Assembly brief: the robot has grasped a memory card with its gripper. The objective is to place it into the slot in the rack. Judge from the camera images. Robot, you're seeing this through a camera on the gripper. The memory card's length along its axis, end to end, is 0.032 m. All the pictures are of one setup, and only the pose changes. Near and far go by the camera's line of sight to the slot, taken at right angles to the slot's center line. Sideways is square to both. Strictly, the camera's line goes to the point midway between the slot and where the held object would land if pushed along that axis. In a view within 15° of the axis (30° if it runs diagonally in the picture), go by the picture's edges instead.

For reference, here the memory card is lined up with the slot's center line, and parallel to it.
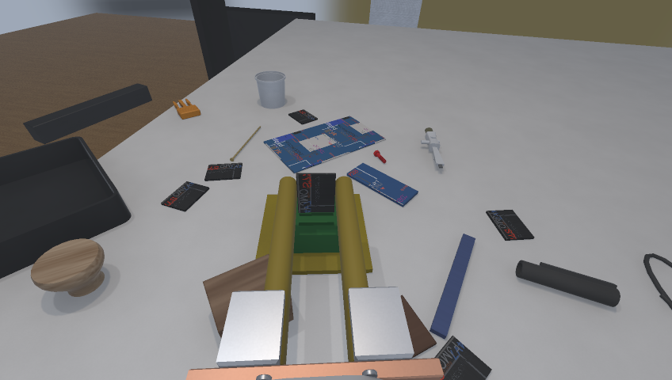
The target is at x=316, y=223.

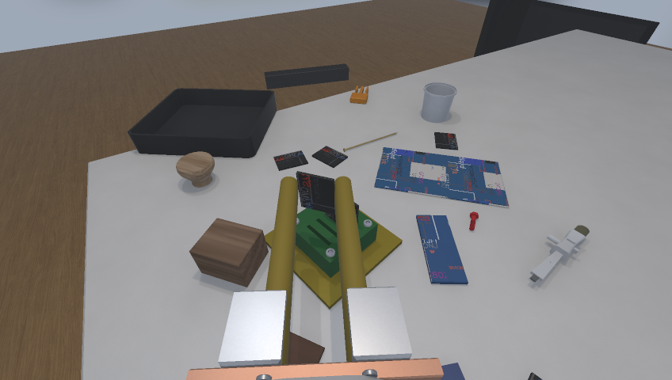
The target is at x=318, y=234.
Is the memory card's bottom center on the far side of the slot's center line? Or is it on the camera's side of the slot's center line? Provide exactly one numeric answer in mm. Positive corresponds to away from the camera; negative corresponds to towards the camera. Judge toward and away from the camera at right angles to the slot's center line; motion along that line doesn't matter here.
+1.8
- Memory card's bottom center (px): x=318, y=209
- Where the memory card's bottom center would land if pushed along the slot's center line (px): x=319, y=232
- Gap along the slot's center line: 24.8 mm

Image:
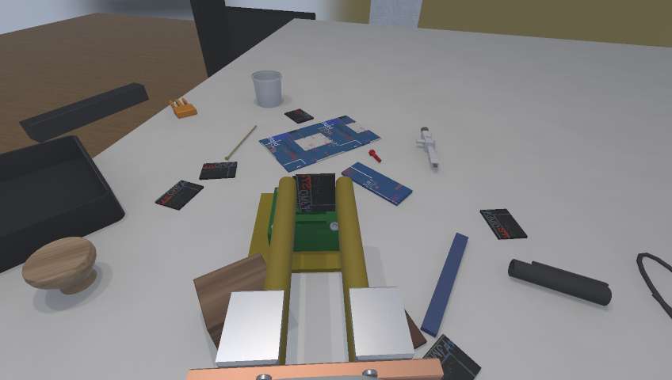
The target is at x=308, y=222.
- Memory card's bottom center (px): x=317, y=210
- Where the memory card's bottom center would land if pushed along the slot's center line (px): x=317, y=222
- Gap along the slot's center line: 11.3 mm

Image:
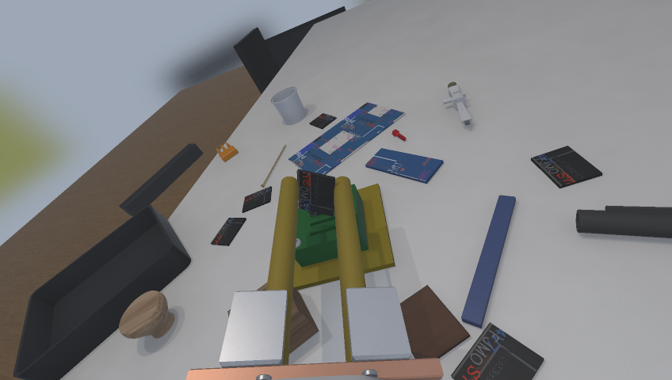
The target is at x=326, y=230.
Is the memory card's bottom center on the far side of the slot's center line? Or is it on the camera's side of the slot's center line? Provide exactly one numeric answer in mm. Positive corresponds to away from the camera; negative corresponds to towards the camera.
+5.6
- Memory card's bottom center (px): x=316, y=211
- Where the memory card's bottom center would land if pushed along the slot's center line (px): x=324, y=224
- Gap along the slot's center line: 14.0 mm

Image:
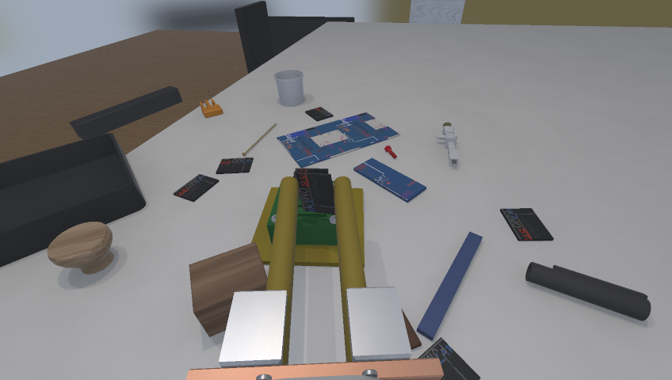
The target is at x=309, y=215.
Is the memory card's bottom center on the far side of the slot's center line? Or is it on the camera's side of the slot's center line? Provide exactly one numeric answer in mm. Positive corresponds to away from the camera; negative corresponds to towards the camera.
-4.2
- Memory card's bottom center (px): x=320, y=212
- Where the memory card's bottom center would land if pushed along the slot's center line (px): x=321, y=218
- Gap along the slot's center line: 5.7 mm

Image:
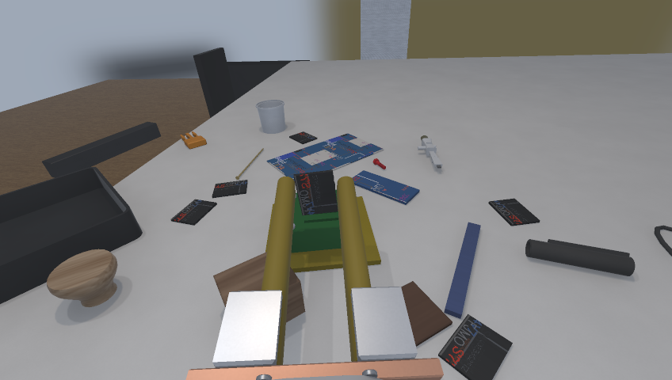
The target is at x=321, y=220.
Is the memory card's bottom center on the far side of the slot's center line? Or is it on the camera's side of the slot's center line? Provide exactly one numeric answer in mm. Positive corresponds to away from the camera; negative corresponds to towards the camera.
-7.8
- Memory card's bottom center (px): x=320, y=212
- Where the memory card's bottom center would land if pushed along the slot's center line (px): x=321, y=227
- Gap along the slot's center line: 12.8 mm

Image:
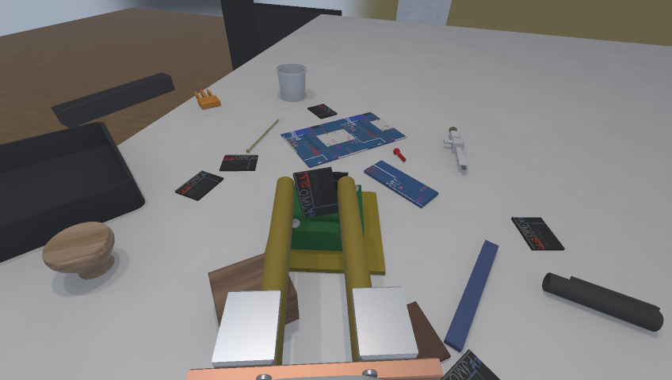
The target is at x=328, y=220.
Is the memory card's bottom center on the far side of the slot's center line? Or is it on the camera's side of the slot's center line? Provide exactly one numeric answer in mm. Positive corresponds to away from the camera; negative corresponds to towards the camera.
+0.3
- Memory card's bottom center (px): x=321, y=214
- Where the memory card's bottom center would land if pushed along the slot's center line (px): x=321, y=219
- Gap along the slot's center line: 4.8 mm

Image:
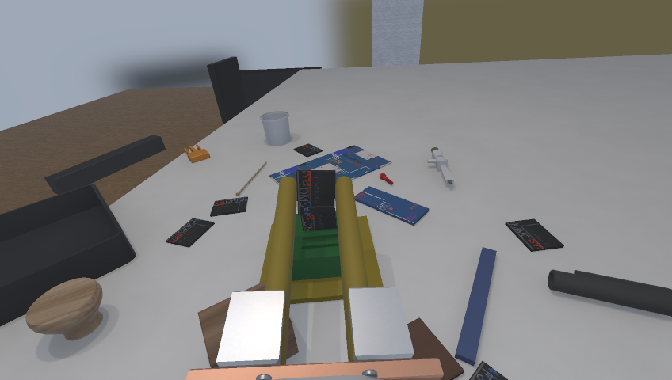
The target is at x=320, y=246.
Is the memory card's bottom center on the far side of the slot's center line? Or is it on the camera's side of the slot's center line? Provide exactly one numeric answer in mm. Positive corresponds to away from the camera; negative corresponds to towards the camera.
+11.4
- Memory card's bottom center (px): x=316, y=214
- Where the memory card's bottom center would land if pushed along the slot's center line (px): x=318, y=235
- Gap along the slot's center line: 17.5 mm
